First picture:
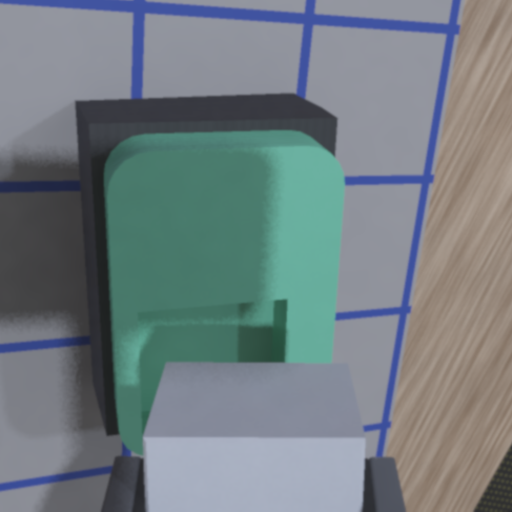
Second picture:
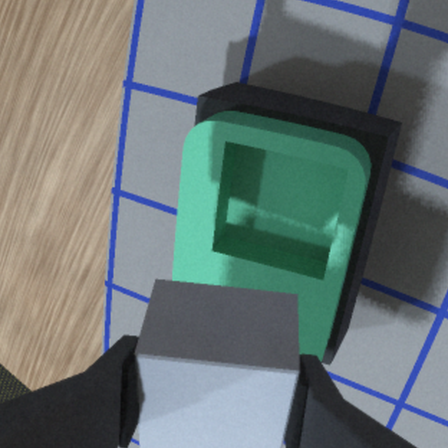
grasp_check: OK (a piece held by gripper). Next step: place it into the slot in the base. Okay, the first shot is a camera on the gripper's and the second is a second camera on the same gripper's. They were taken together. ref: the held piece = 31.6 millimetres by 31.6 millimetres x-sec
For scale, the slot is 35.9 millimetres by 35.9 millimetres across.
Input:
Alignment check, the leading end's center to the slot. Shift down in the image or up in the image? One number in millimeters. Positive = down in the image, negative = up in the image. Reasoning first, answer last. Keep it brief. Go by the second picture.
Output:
Leading end at [221, 338], slot at [275, 212]
Gap along the axis ≈ 47.2 mm
Pushed straight in, it lands at [272, 256]
Its miss has a component of 44.7 px down in the image
Scale that way ≈ 3.09 px/mm
Offset = 44.7 / 3.09 = 14.5 mm
So: -14.5

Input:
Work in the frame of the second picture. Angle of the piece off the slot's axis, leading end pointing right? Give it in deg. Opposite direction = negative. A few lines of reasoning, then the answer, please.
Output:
Leading end at [221, 338]
20 mm back along its center line: [214, 400]
If it were straight, that would be at [191, 388]
The difference has a component of 20.9 px right
At about 4.47 px/mm, that's 20.9 / 4.47 = 4.7 mm
Its rear end leans asin(4.7 / 20) = 14° that way, so its leading end points left
So: -14

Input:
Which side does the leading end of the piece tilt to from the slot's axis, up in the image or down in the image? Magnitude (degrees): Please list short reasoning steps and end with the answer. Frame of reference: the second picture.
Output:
Leading end at [221, 338]
20 mm back along its center line: [214, 400]
If it were straight, that would be at [191, 388]
The difference has a component of 10.6 px down in the image
At about 3.72 px/mm, that's 10.6 / 3.72 = 2.8 mm
Its rear end leans asin(2.8 / 20) = 8° that way, so its leading end points up in the image
So: Up, 8 deg

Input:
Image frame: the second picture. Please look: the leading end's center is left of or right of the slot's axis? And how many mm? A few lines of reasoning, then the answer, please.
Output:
Leading end at [221, 338], slot at [275, 212]
Gap along the axis ≈ 47.2 mm
Pushed straight in, it lands at [272, 256]
Its miss has a component of 3.8 px left
Scale that way ≈ 3.27 px/mm
Offset = 3.8 / 3.27 = 1.2 mm
So: Left, 1.2 mm
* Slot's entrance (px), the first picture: [214, 370]
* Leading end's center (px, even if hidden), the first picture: [256, 441]
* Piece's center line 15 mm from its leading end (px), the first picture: [255, 492]
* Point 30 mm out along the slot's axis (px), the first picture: [240, 447]
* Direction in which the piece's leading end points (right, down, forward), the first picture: [-0.01, -0.26, 0.96]
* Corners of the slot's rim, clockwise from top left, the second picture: [225, 141], [348, 169], [323, 280], [211, 251]
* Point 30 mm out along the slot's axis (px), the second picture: [245, 253]
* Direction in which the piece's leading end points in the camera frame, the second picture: [0.02, -0.68, 0.73]
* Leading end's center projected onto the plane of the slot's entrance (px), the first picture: [210, 318]
